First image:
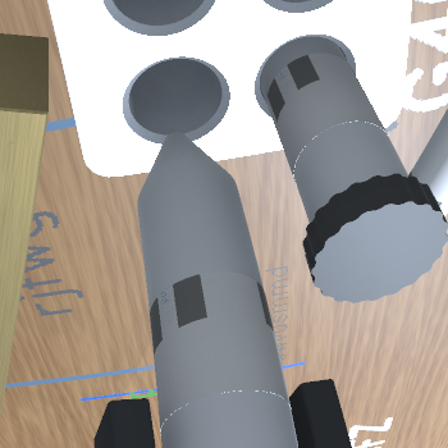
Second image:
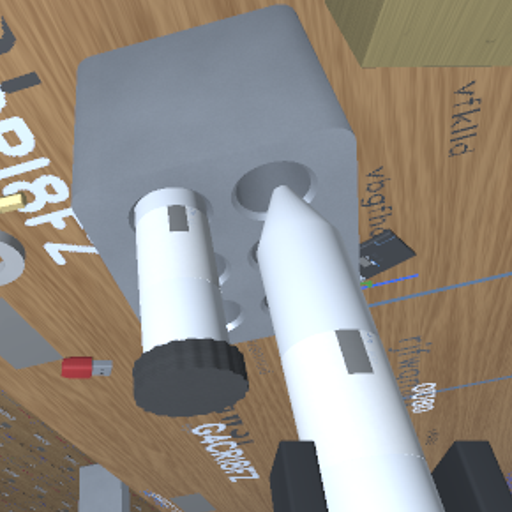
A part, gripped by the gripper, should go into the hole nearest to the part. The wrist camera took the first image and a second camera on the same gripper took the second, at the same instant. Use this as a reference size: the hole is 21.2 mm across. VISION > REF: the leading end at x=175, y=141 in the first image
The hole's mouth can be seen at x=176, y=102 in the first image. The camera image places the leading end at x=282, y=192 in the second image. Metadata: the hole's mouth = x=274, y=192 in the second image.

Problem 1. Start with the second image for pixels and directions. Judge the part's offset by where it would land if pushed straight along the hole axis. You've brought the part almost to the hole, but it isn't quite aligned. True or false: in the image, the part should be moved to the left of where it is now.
True
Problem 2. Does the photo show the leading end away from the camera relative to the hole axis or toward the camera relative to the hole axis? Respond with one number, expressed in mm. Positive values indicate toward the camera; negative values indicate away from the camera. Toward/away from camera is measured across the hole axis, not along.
+5.9
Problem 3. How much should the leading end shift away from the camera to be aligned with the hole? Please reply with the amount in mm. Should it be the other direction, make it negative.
+5.9
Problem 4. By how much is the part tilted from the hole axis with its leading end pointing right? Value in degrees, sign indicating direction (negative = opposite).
+0.3
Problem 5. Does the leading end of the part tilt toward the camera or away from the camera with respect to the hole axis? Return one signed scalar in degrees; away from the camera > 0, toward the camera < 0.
+0.1
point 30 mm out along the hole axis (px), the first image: x=197, y=198
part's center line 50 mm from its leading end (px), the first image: x=211, y=328
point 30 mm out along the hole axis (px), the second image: x=301, y=283
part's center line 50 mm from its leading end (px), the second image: x=337, y=373
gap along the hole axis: 5.7 mm
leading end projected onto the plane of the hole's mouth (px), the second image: x=277, y=176
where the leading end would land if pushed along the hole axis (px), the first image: x=172, y=124
